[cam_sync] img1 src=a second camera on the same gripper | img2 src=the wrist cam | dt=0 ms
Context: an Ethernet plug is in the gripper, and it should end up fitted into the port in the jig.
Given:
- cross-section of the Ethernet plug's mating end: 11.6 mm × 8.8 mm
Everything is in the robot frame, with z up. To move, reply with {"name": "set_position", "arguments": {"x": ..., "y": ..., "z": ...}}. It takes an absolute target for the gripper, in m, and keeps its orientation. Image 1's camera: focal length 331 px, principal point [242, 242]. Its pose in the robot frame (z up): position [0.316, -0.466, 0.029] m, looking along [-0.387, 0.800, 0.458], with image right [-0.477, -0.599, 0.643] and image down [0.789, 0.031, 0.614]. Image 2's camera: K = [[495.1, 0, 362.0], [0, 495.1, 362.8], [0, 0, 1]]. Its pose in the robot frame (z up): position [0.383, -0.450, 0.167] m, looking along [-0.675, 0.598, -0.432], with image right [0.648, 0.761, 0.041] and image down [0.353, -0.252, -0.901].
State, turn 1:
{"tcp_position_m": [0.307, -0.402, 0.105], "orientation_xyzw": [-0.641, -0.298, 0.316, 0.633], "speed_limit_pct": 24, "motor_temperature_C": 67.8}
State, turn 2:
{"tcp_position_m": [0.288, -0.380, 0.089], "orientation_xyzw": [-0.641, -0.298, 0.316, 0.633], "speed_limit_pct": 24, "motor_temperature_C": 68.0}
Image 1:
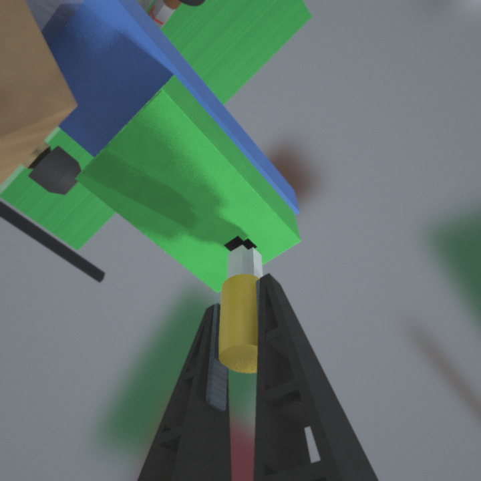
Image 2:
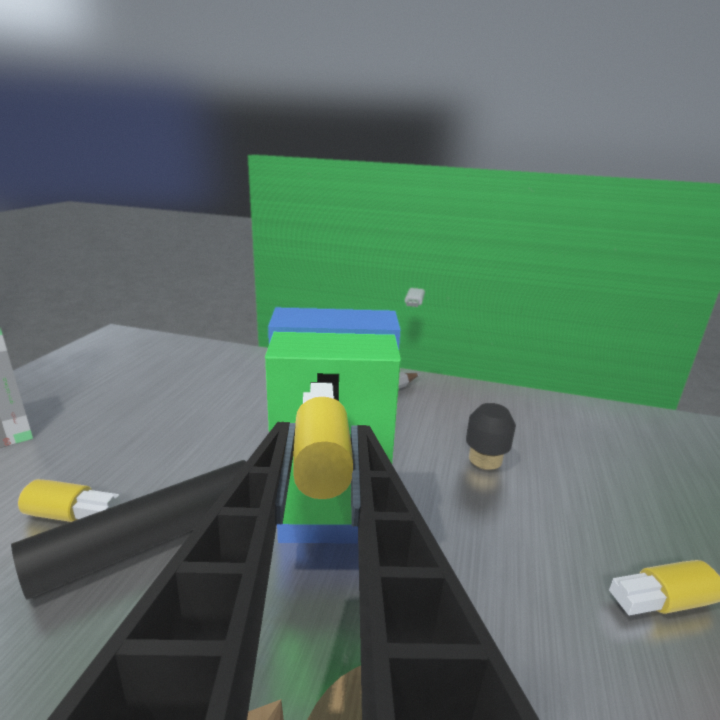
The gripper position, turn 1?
[0.307, -0.402, 0.105]
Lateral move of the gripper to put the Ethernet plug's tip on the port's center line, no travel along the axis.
{"name": "set_position", "arguments": {"x": 0.289, "y": -0.378, "z": 0.089}}
